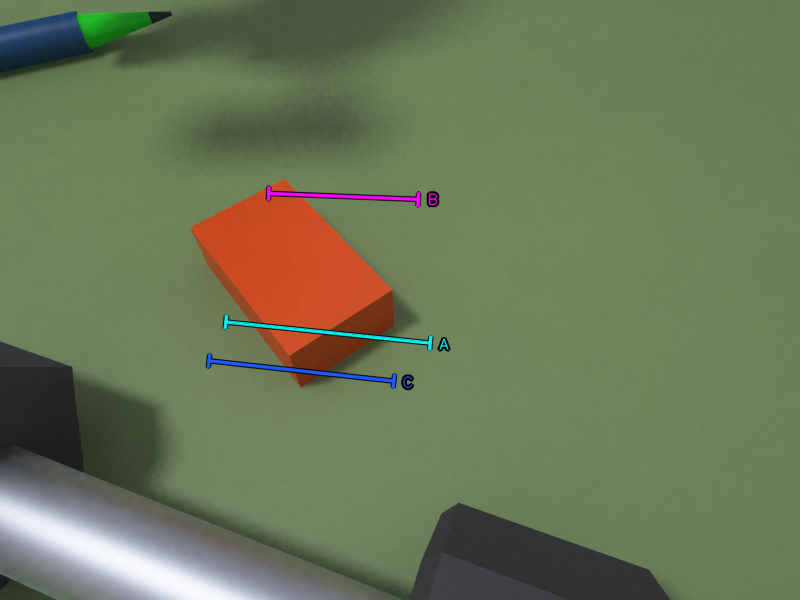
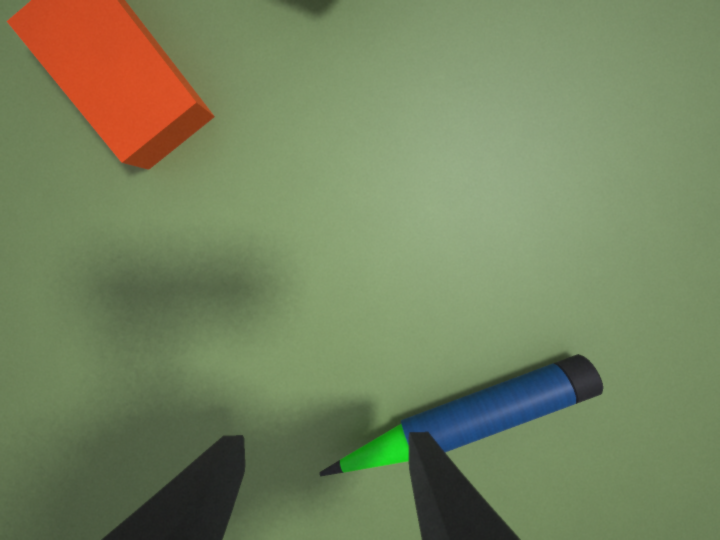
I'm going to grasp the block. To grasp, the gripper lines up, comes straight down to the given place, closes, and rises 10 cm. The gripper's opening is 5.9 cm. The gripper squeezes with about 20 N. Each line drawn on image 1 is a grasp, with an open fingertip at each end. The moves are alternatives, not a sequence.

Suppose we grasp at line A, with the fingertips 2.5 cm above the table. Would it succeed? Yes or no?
No

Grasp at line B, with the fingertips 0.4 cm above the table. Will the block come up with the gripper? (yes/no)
no
